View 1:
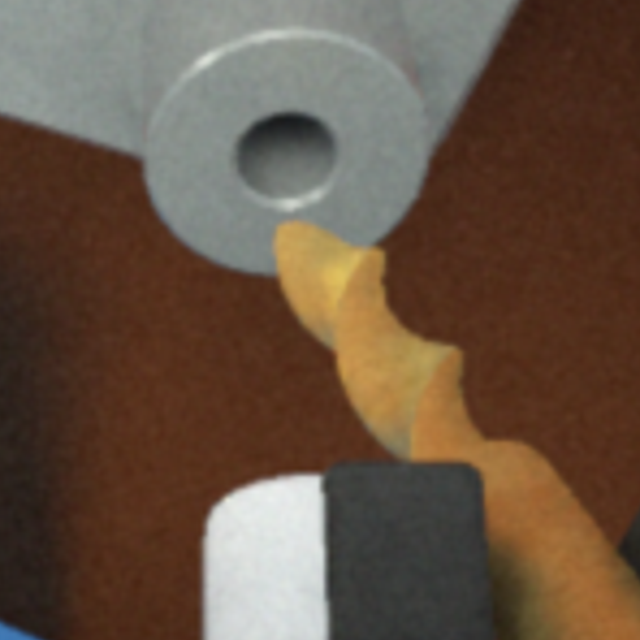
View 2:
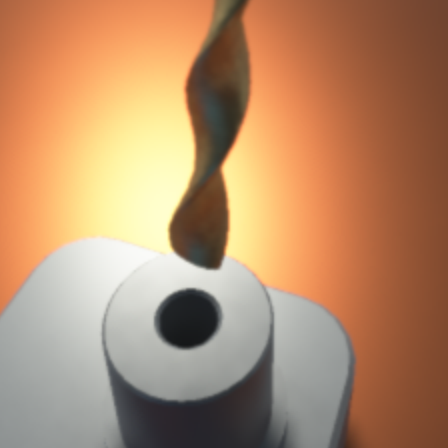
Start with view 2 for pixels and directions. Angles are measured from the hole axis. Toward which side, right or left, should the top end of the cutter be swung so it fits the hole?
left
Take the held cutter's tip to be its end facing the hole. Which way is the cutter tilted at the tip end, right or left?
Left
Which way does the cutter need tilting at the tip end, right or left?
Right
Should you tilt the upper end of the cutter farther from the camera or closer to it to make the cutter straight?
closer
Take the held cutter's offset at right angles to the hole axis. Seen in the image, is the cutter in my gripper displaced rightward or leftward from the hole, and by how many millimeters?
Rightward, 1.3 mm
